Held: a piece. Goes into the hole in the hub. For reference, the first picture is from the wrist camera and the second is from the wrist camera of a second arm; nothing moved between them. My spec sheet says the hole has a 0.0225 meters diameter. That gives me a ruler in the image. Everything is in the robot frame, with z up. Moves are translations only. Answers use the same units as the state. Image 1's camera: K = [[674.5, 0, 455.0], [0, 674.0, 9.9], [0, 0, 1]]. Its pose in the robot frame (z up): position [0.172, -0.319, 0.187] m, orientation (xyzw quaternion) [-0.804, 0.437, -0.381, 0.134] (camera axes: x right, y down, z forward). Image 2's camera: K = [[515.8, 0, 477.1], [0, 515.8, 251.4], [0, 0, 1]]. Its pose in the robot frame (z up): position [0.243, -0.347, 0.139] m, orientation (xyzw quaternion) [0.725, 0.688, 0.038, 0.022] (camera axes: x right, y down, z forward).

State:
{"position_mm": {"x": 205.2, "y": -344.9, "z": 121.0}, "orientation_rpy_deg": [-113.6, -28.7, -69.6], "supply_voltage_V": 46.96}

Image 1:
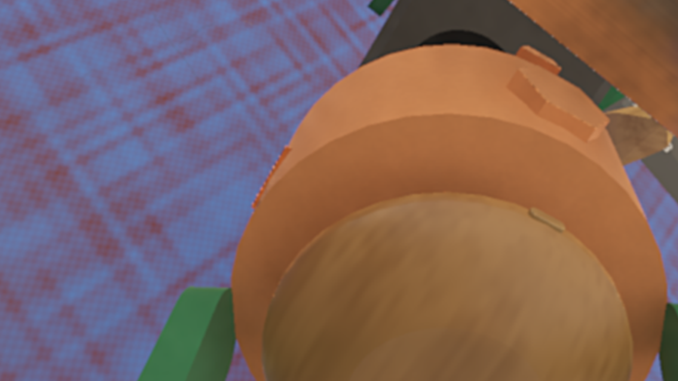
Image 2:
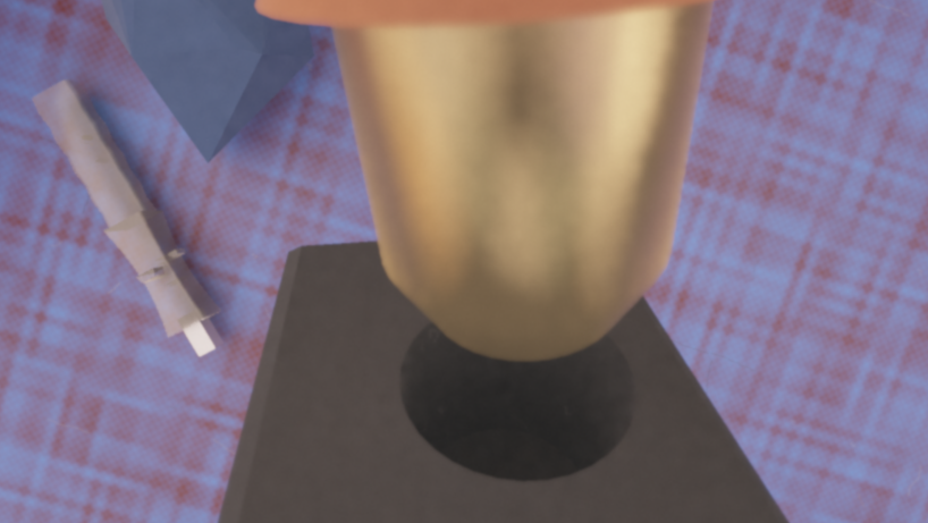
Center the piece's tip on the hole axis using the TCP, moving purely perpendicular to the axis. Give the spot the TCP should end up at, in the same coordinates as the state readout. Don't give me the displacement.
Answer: {"x": 205.2, "y": -344.9, "z": 121.0}
